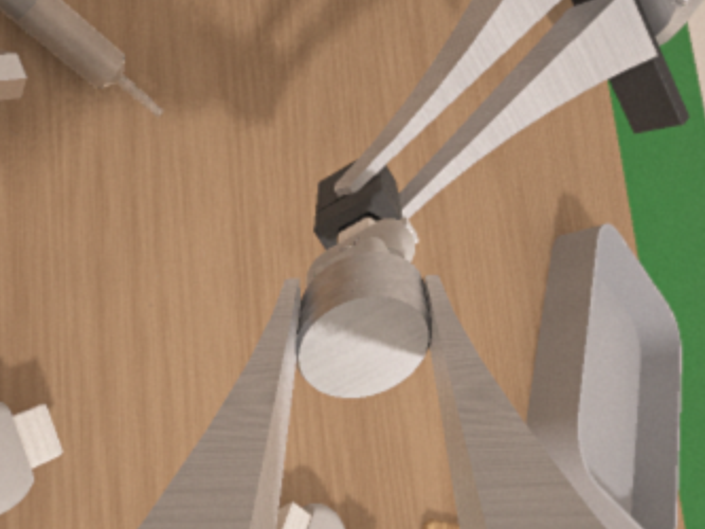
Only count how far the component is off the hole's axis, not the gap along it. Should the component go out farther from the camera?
Yes
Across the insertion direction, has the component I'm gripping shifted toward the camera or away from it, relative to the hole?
It has shifted toward the camera.
